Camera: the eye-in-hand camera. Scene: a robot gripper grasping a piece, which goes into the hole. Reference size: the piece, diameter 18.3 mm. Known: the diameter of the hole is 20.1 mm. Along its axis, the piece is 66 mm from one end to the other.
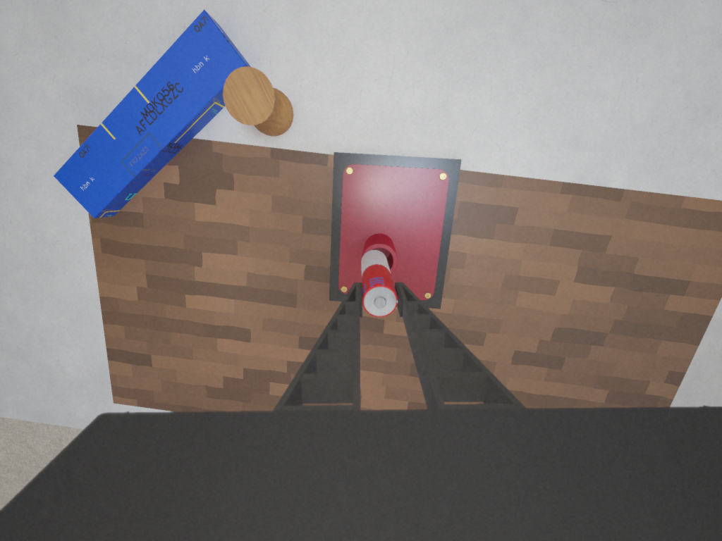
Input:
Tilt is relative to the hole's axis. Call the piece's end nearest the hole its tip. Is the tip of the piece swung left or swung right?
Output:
It's swung left.
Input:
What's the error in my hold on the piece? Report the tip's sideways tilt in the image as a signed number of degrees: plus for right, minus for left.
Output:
-3°
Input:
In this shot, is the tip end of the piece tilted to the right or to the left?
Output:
It's tilted to the left.
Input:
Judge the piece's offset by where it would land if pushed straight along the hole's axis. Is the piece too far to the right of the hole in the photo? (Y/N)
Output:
N
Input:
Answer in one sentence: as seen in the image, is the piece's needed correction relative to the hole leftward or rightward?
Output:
Its needed correction is rightward.
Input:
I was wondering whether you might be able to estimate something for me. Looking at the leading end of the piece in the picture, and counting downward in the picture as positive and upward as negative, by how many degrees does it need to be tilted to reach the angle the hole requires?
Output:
+4°
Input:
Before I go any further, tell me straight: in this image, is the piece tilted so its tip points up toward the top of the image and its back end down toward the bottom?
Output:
Yes
